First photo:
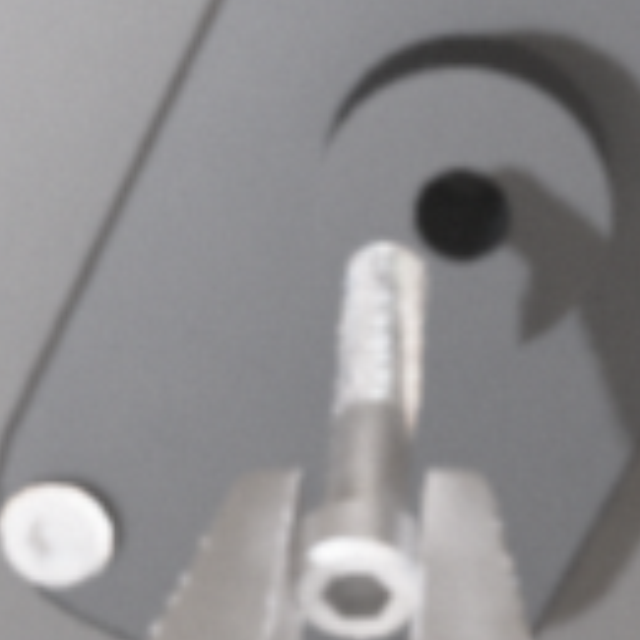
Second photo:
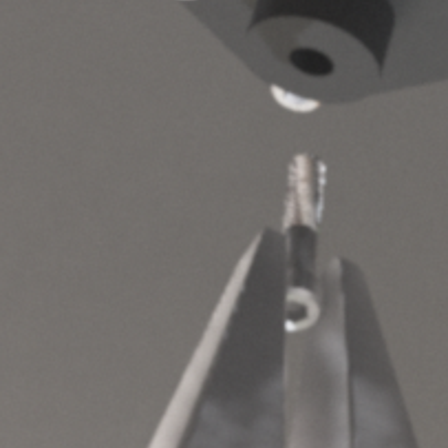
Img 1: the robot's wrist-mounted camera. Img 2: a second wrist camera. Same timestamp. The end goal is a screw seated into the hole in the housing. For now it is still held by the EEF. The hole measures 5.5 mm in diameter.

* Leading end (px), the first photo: (387, 273)
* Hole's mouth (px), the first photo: (461, 215)
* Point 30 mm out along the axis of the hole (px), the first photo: (436, 402)
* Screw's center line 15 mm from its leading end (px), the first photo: (368, 473)
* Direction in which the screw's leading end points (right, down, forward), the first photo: [0.00, -0.70, 0.71]
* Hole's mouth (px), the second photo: (311, 62)
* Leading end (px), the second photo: (307, 166)
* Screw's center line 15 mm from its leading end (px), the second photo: (298, 256)
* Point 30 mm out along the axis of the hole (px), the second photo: (243, 284)
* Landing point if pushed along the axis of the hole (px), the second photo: (333, 77)
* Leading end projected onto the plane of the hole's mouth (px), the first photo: (402, 203)

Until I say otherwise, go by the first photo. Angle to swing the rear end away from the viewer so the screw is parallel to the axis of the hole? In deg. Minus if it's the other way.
-21
